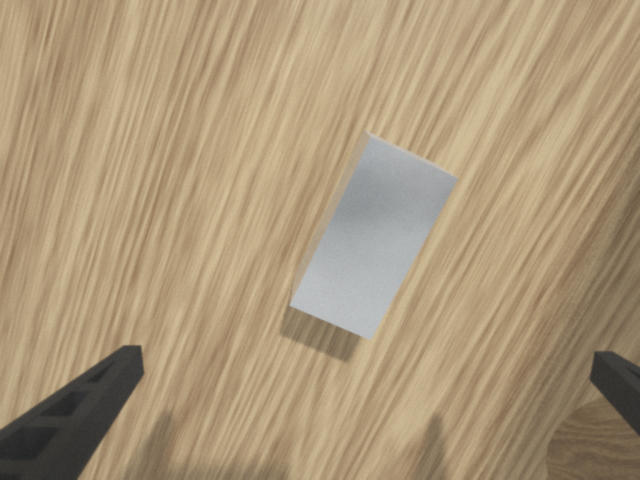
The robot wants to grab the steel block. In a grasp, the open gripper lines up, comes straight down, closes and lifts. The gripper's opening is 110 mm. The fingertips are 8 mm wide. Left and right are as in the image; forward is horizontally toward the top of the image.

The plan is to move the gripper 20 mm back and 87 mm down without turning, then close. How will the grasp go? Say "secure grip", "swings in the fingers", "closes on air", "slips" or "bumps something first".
slips

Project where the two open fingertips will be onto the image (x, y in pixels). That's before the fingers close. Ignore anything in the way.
[220, 295] and [480, 298]

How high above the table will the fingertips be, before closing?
6 mm

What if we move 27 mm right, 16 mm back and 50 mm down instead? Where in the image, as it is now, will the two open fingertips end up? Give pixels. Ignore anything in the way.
[274, 329] and [590, 333]

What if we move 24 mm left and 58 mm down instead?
[134, 275] and [441, 279]

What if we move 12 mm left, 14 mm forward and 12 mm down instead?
[106, 286] and [529, 291]
